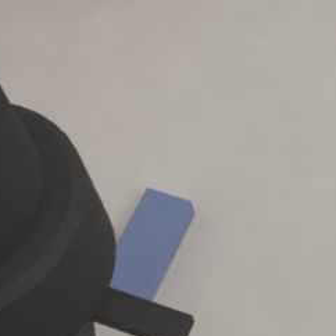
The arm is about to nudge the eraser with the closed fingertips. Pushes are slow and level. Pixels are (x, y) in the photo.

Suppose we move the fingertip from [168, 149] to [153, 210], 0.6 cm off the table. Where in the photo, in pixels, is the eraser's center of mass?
[145, 251]

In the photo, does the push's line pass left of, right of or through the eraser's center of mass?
Through it

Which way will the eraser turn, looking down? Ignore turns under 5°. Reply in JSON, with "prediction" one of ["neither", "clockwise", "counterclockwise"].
{"prediction": "neither"}
